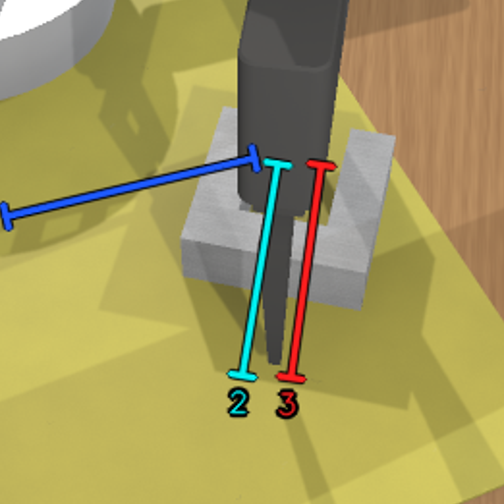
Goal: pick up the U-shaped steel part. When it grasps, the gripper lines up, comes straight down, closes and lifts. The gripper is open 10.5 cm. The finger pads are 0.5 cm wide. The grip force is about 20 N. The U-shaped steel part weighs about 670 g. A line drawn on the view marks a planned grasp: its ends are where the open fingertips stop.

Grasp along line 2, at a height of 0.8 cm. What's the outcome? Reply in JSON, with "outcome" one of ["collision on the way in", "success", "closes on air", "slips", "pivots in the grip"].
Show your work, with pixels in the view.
Open fingertips: [242, 375] and [277, 163]
Way in: clear.
The fingers overlap it by 1.8 cm from their tips.
Width at the pads: 1.8 cm
Once gripped, the pads press on it about 5° from head-on.
Weight: about 670 g
Center of mass: [287, 215], 2.1 cm horizontally from the middle of where it's gripped
The pads can hold that.
Answer: {"outcome": "success"}
